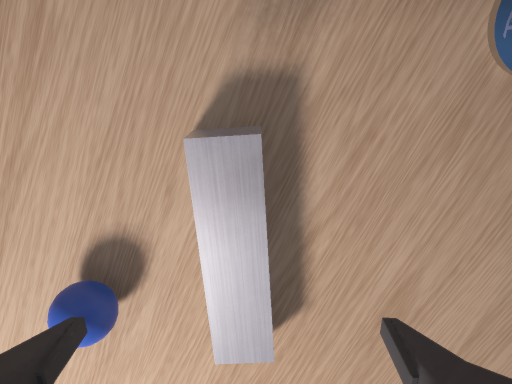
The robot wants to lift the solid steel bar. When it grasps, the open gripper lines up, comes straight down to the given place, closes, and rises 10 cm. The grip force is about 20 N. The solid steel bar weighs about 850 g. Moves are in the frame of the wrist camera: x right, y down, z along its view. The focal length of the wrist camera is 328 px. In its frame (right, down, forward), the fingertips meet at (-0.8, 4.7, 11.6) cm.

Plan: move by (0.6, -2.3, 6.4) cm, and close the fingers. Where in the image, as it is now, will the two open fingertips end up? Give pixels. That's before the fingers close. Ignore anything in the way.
(158, 235) and (347, 235)

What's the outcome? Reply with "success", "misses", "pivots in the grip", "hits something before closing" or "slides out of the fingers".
success

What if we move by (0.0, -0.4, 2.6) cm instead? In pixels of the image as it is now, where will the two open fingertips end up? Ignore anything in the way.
(117, 290) and (357, 290)

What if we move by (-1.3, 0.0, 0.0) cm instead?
(49, 325) and (343, 325)

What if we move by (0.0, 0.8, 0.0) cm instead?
(86, 346) and (380, 347)

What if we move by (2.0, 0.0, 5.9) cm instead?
(181, 279) and (376, 279)

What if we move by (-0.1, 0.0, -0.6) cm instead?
(76, 330) and (385, 331)

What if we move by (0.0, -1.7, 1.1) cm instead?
(101, 267) and (369, 267)

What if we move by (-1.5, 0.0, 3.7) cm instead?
(95, 292) and (318, 292)
